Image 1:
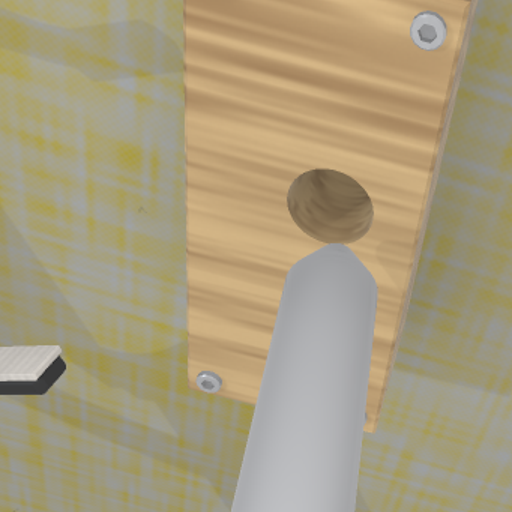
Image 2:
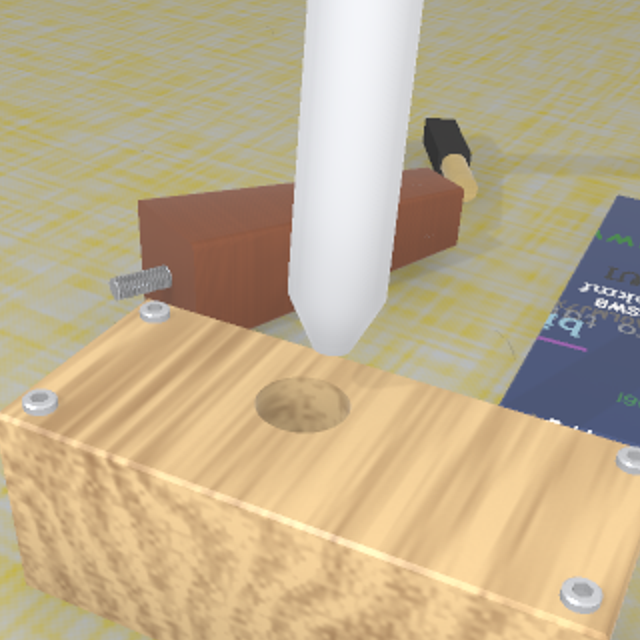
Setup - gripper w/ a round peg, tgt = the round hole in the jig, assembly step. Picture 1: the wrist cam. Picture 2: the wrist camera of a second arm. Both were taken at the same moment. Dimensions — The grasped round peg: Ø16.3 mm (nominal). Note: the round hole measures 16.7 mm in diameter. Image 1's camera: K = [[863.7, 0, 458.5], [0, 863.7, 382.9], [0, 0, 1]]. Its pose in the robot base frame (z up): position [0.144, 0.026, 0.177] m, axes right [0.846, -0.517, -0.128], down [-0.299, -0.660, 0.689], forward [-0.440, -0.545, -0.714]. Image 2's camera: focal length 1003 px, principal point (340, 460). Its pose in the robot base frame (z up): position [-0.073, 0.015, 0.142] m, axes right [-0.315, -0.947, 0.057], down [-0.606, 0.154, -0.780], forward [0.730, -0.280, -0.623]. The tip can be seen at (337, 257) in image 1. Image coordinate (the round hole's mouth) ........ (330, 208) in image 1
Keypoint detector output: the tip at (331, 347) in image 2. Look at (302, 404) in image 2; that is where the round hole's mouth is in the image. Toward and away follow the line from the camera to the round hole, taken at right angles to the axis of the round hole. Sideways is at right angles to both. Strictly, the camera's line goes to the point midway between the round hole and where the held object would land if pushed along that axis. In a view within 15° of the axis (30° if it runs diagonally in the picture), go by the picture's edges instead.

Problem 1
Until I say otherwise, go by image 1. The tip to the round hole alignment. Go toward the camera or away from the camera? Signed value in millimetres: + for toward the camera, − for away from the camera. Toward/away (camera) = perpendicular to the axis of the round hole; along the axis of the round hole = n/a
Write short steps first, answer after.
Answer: Image 1: tip at (337, 257), round hole at (330, 208)
Image 2: tip at (331, 347), round hole at (302, 404)
Let g be the gap along the axis, d the offset away from image 1's camera, and s the offset to the right in image 1
s ≈ 4.6 mm
In image 1 it looks 7.7 mm out along the axis: 0.59 g + 0.81 d - 0.02 s = 7.7
In image 2 it looks 9.7 mm out along the axis: 0.81 g - 0.35 d + 0.46 s = 9.7
Solving: g = 10.3 mm, d = 2.1 mm
Final answer: 2.1
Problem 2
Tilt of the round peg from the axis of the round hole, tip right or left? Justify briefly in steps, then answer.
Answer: Tip at (337, 257)
50 mm back along its center line: (301, 467)
If it were straight, that would be at (256, 463)
The difference has a component of 42.5 px right
At about 7.13 px/mm, that's 42.5 / 7.13 = 6.0 mm
Its rear end leans asin(6.0 / 50) = 7° that way, so its tip points left
Final answer: Left
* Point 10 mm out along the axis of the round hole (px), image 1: (317, 238)
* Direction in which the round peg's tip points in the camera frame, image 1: [0.00, -0.70, 0.72]
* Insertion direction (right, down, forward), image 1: [0.13, -0.69, 0.71]
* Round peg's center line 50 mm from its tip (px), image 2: (362, 30)
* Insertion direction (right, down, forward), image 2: [-0.06, 0.78, 0.62]
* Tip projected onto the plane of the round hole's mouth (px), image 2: (328, 397)
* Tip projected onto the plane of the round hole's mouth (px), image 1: (349, 226)
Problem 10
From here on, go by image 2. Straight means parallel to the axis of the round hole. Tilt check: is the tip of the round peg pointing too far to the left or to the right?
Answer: left
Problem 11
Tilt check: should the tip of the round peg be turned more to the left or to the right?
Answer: right
